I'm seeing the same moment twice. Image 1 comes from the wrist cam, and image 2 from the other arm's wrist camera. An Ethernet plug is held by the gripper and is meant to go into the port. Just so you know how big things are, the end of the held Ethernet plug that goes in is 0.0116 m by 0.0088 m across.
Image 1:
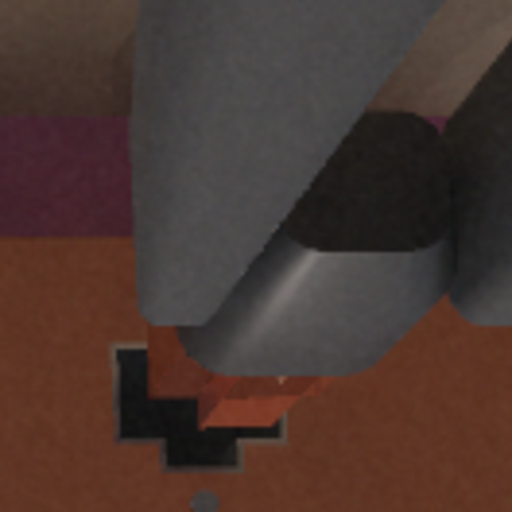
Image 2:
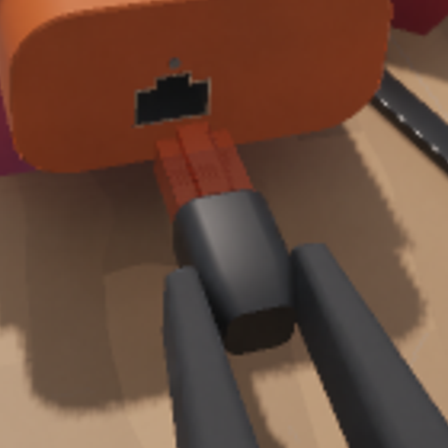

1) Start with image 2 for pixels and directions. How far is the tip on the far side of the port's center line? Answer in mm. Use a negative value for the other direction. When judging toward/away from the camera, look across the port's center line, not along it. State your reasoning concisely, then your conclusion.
Image 2: tip at (190, 149), port at (172, 102)
Image 1: tip at (230, 352), port at (198, 393)
Let g be the gap along the axis, d the offset away from image 2's camera, and s the offset to the right in image 2
s ≈ 0.0 mm
In image 2 it looks 7.7 mm out along the axis: 0.71 g + 0.71 d = 7.7
In image 1 it looks 0.0 mm across the axis (right is positive): -0.83 d - 0.55 s = 0.0
Solving: g = 10.8 mm, d = 0.0 mm
=> 0.0

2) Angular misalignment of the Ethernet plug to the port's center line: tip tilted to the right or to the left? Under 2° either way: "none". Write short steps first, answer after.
Tip at (190, 149)
30 mm back along its center line: (250, 302)
If it were straight, that would be at (249, 302)
The difference has a component of 0.1 px to the right
At about 7.34 px/mm, that's 0.1 / 7.34 = 0.0 mm
Its tail end leans asin(0.0 / 30) = 0° that way
=> none

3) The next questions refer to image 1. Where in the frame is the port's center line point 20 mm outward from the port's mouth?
(259, 314)

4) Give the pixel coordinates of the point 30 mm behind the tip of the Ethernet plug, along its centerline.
(341, 209)

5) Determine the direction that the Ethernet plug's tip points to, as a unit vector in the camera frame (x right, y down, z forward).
[-0.01, 0.21, 0.98]

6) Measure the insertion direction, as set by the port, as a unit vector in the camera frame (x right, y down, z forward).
[-0.01, 0.21, 0.98]

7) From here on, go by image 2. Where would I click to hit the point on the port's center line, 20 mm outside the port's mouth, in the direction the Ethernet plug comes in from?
(207, 191)

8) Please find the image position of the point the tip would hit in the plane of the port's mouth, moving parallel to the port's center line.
(172, 103)

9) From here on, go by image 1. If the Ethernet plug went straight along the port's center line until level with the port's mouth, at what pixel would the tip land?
(198, 392)
